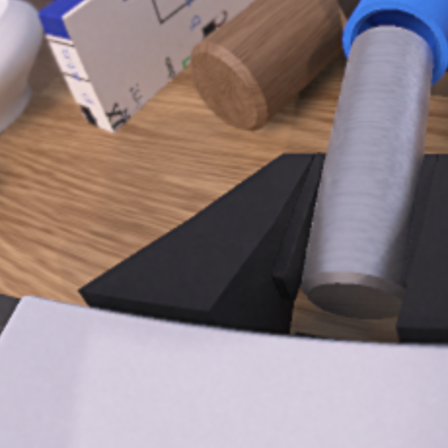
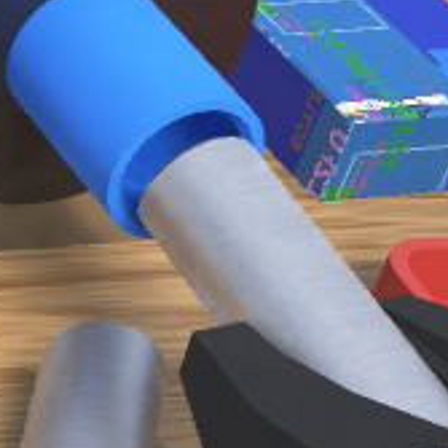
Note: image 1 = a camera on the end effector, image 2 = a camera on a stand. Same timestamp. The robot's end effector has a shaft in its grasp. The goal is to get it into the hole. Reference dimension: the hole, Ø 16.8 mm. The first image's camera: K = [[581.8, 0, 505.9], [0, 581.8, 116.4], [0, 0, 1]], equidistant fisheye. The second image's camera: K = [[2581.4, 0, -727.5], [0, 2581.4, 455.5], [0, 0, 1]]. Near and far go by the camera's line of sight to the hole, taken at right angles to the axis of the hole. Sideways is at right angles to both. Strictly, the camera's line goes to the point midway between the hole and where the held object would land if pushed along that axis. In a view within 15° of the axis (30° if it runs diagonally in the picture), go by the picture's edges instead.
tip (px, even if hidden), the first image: (392, 53)
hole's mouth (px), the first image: (395, 49)
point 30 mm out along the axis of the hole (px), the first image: (348, 152)
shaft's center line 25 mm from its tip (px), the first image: (375, 156)
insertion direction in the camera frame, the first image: [0.11, -0.64, 0.76]
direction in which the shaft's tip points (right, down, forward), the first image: [-0.01, -0.76, 0.65]
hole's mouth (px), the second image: (186, 170)
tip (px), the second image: (191, 177)
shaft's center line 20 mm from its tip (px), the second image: (275, 287)
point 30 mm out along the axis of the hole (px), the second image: (306, 310)
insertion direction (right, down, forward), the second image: [-0.24, -0.65, 0.72]
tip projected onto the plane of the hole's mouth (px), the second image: (185, 170)
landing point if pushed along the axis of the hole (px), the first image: (394, 49)
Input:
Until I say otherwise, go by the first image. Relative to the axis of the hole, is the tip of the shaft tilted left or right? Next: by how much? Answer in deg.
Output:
11 deg left
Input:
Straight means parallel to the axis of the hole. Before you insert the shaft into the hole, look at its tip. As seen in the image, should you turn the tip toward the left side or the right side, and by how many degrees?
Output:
The right side, 11 degrees
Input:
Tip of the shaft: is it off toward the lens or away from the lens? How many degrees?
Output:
Toward the lens, 6°
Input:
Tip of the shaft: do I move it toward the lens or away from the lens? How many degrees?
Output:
Away from the lens, 6°
